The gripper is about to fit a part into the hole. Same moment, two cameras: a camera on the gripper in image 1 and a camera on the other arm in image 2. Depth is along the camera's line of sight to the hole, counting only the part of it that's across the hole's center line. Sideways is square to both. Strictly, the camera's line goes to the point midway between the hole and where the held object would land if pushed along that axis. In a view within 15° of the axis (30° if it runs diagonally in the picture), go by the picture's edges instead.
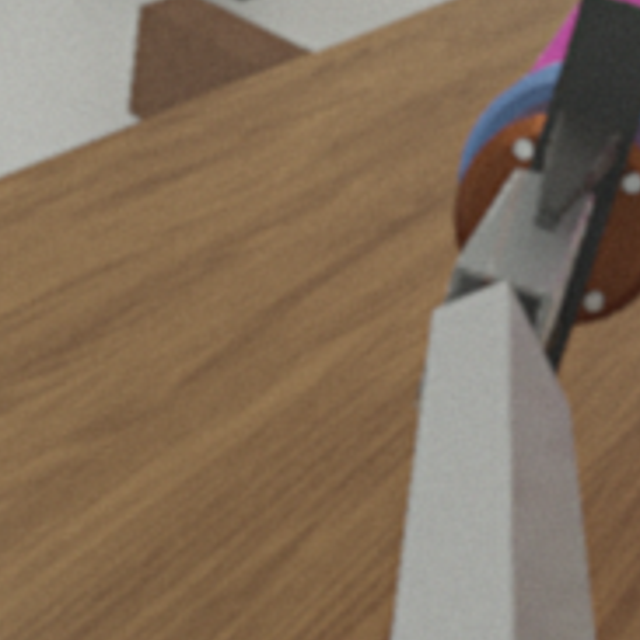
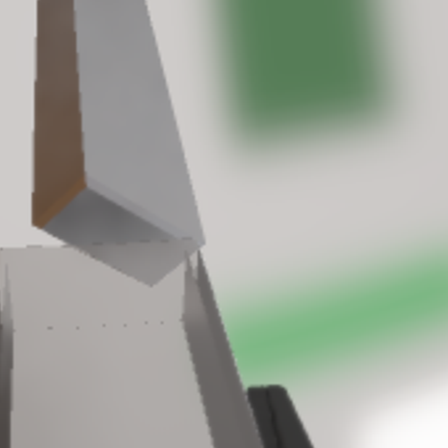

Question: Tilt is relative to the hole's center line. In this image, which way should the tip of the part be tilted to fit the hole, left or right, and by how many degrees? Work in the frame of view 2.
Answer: Right, 2 degrees
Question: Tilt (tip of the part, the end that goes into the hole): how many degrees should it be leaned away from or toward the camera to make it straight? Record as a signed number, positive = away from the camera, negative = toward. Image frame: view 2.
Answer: -10°
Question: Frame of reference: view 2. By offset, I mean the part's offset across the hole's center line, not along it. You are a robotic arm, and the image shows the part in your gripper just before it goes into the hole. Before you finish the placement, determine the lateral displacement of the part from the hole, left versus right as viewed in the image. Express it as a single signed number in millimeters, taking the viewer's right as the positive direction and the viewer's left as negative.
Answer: +5.1 mm
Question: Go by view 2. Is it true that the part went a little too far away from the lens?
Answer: No
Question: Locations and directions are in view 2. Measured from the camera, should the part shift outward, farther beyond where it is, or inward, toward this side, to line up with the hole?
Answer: Outward
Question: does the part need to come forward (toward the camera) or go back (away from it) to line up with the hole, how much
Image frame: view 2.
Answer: back, 3.8 mm
